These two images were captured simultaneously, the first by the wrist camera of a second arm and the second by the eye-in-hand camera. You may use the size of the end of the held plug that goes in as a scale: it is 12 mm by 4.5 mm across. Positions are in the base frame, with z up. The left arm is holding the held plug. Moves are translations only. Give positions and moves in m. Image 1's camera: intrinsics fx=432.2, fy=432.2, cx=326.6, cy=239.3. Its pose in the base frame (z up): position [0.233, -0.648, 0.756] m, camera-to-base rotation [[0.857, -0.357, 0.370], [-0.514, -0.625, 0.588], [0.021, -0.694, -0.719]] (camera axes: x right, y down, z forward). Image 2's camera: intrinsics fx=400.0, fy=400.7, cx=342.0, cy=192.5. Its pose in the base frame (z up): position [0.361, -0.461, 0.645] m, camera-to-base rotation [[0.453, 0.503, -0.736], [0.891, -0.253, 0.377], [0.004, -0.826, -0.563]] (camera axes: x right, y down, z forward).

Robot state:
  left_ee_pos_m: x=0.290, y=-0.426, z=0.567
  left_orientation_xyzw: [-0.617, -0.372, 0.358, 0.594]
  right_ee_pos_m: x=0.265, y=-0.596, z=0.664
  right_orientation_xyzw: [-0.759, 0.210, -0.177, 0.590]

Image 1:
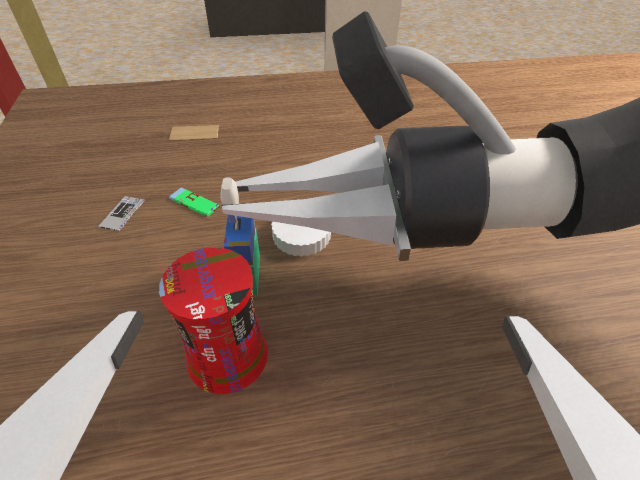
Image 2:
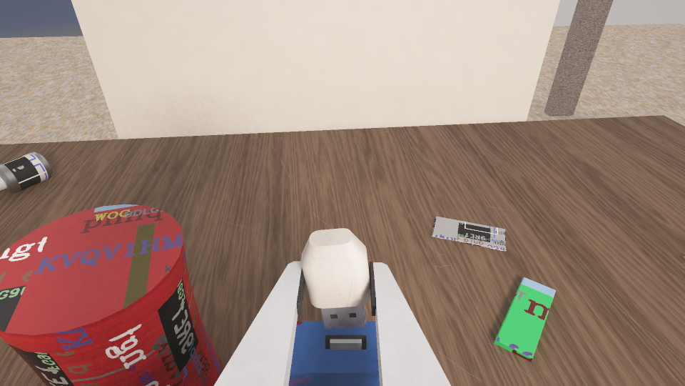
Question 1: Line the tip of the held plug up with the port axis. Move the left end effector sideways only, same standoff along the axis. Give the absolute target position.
x=0.291, y=-0.427, z=0.567

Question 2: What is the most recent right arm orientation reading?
[-0.759, 0.210, -0.177, 0.590]
